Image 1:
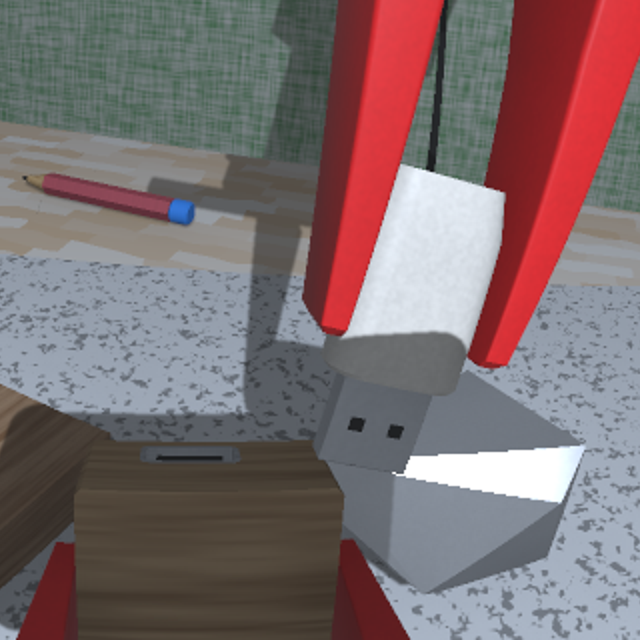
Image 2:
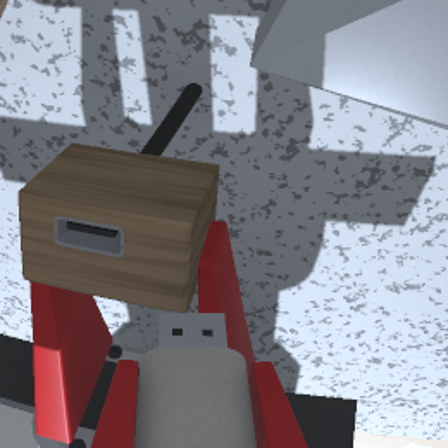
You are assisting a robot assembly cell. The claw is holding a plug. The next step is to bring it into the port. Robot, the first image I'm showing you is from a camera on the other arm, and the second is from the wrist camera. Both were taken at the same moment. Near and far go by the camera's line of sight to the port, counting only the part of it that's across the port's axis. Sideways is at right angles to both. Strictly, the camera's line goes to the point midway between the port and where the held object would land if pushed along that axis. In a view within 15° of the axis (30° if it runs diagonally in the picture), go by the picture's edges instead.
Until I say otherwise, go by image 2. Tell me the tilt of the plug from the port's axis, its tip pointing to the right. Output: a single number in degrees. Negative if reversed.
-15
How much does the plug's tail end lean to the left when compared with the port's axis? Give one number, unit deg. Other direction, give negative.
-15
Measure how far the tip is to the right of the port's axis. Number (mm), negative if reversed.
+24
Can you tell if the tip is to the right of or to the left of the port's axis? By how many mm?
right, 24 mm
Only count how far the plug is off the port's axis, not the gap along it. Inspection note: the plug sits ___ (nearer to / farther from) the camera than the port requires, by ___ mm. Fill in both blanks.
Farther from, 4 mm
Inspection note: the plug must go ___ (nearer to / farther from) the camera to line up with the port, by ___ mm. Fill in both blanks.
Nearer to, 4 mm
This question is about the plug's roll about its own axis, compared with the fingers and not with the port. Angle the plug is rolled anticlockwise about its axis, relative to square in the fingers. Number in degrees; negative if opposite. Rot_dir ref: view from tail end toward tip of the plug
0
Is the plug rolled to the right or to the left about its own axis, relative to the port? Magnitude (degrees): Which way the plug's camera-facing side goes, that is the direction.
0°
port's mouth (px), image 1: [190, 454]
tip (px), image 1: [357, 461]
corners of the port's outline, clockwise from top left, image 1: [146, 447], [233, 448], [236, 460], [145, 460]
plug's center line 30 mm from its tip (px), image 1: [429, 239]
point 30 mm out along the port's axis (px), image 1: [193, 248]
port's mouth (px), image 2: [88, 236]
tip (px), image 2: [191, 321]
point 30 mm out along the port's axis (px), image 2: [18, 327]
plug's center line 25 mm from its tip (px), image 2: [194, 422]
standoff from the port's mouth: 3 mm
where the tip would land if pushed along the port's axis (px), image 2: [195, 310]
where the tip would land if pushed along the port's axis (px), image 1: [355, 484]
